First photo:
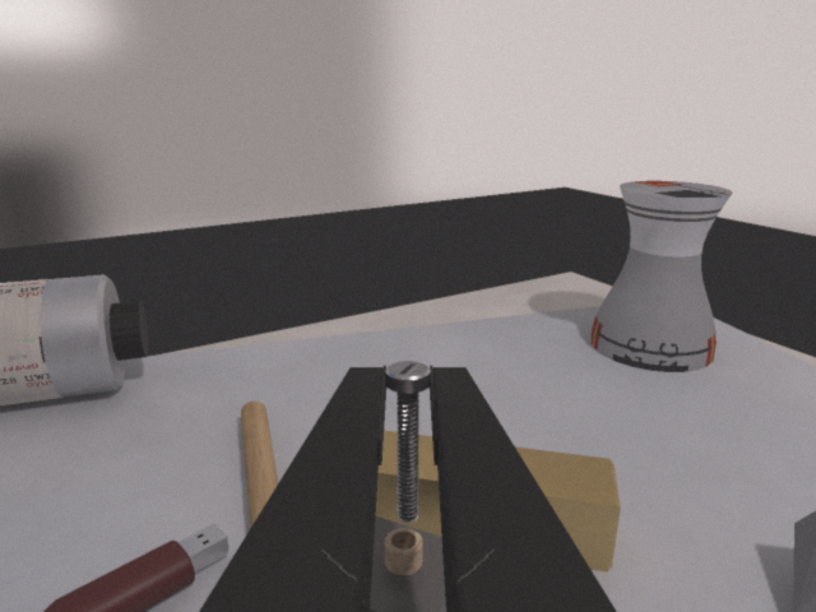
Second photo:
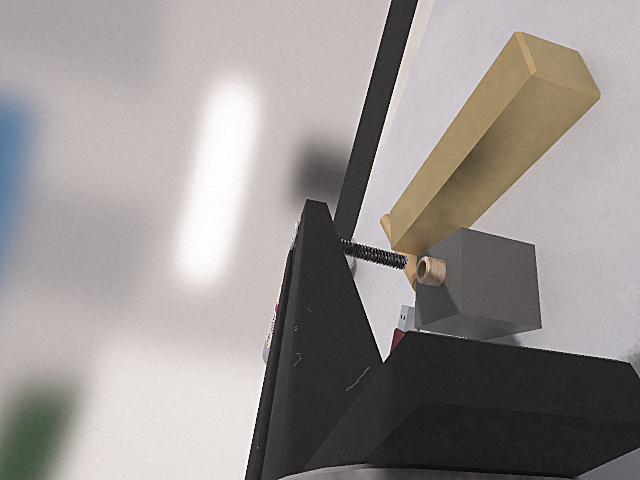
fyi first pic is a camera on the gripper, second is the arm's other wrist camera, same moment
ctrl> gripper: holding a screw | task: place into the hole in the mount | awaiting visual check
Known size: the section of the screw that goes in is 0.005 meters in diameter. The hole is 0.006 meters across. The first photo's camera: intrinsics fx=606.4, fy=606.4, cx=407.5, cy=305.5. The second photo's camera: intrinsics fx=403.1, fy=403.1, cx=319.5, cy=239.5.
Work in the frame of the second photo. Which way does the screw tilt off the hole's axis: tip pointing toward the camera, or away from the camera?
toward
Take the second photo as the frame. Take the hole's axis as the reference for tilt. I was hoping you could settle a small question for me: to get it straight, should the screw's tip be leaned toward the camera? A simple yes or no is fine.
No
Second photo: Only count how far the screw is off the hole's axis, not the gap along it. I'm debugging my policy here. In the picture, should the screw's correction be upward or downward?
Downward
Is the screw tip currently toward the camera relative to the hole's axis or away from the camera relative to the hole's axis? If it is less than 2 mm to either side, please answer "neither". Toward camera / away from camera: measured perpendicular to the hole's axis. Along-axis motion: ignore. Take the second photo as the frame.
neither
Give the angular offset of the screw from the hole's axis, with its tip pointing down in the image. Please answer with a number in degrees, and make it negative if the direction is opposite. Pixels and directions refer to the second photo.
2
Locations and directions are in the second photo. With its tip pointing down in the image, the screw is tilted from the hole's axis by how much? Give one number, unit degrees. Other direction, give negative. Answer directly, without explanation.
2
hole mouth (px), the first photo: [403, 540]
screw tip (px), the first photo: [407, 516]
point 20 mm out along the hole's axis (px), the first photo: [403, 468]
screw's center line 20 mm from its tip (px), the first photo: [407, 439]
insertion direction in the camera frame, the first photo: [0.00, 0.94, 0.35]
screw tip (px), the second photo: [404, 263]
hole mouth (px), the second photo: [421, 269]
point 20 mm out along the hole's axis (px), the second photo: [364, 256]
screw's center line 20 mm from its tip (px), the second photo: [345, 248]
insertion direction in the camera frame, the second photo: [0.96, 0.21, 0.18]
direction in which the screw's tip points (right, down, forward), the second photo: [0.96, 0.25, 0.14]
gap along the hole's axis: 6.6 mm
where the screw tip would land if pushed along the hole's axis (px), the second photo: [423, 267]
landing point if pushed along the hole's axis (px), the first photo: [407, 539]
